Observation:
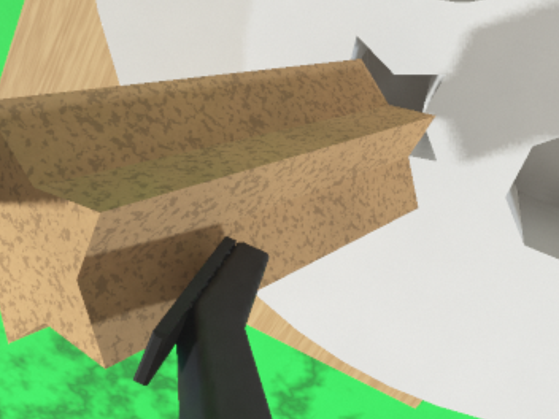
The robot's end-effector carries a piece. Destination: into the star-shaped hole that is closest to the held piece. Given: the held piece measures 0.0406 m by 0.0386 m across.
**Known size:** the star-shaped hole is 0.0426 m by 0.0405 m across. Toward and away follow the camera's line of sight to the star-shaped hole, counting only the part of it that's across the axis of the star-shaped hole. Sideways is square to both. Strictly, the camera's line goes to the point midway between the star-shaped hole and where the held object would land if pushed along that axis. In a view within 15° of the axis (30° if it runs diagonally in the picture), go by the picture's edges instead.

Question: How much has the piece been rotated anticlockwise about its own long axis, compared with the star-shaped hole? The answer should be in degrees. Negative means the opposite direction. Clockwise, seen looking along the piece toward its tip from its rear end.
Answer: -4
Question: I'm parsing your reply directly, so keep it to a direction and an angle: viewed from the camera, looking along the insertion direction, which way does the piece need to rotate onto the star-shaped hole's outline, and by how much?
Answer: counterclockwise 4°
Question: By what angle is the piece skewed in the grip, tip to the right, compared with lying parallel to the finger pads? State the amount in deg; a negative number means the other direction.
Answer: 27
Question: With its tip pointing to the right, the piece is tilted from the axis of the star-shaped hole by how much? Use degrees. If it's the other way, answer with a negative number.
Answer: 27
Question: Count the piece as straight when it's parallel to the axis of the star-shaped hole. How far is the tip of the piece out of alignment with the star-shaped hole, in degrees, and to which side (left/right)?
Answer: 27 degrees, right
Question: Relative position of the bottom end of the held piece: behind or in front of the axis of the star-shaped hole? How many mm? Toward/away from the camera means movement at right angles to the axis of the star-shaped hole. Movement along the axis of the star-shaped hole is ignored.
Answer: 1.2 mm behind
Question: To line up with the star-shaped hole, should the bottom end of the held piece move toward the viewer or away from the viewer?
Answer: Toward
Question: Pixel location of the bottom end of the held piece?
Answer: (371, 142)
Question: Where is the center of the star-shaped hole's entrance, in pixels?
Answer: (378, 112)
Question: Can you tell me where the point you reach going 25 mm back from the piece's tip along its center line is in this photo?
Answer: (308, 161)
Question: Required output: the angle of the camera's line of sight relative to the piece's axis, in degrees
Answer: 37
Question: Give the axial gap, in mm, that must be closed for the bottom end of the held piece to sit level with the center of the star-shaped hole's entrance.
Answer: 19.0 mm
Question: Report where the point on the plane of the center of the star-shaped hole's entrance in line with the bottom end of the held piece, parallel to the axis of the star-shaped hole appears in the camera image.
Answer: (380, 118)
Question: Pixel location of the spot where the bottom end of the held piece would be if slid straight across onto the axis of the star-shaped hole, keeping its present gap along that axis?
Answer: (368, 136)
